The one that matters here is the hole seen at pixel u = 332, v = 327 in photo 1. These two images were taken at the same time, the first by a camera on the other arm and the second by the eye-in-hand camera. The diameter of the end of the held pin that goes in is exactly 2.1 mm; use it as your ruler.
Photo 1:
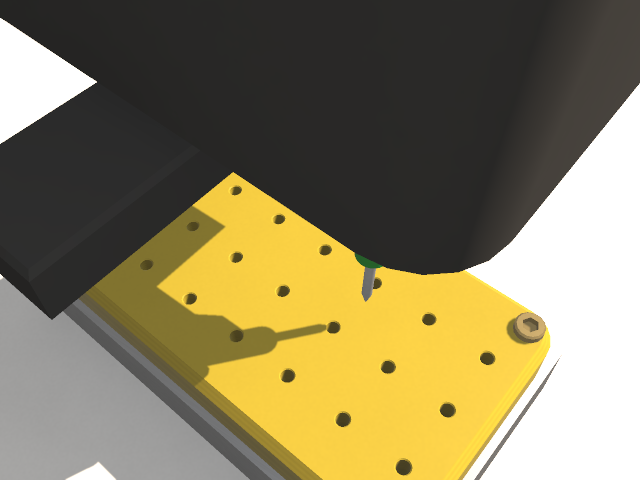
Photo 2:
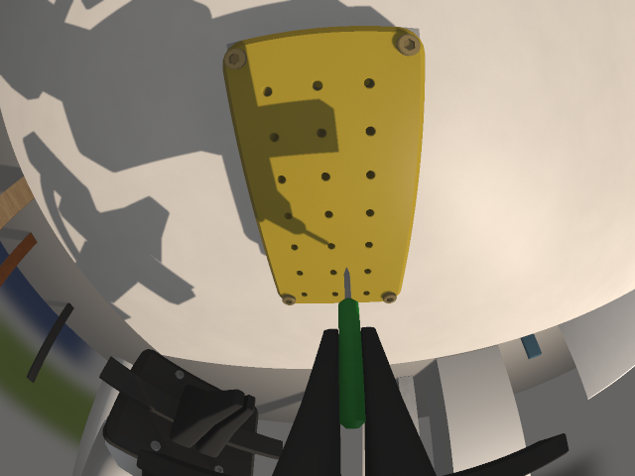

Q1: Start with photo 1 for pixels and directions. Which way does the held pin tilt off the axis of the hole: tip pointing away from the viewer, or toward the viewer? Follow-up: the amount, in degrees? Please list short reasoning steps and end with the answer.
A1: If it were straight, the held pin would be seen about 32° from end-on
It's seen about 32° from end-on
Its back end leans 32 - 32 = 0°
Final answer: 0°

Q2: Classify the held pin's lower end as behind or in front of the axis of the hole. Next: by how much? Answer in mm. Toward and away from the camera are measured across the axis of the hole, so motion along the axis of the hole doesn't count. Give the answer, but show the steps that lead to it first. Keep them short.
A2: Photo 1: tip at (365, 301), hole at (332, 327)
Photo 2: tip at (346, 267), hole at (331, 246)
Let g be the gap along the axis, d the offset away from photo 1's camera, and s the offset to the right in photo 1
s ≈ 6.5 mm
In photo 1 it looks 4.9 mm out along the axis: 0.5 g + 0.87 d - 0.04 s = 4.9
In photo 2 it looks 7.3 mm out along the axis: 0.64 g - 0.53 d + 0.55 s = 7.3
Solving: g = 7.3 mm, d = 1.8 mm
Final answer: Behind, 1.8 mm
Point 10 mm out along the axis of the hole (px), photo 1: (332, 301)
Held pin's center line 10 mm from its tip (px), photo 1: (369, 273)
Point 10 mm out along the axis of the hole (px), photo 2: (330, 265)
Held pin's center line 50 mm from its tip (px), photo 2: (352, 412)
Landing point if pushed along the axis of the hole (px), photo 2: (346, 253)
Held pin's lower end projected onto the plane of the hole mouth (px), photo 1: (364, 319)

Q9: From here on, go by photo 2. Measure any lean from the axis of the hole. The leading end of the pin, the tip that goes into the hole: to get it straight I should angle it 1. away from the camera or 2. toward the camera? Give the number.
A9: 1

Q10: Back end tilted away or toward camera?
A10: away
